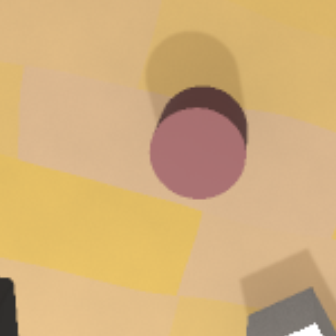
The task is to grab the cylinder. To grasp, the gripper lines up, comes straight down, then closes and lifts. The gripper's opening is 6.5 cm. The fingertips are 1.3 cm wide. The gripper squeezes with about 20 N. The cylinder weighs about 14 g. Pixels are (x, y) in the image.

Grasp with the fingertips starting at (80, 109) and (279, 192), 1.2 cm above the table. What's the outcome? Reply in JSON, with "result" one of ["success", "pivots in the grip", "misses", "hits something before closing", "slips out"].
{"result": "success"}
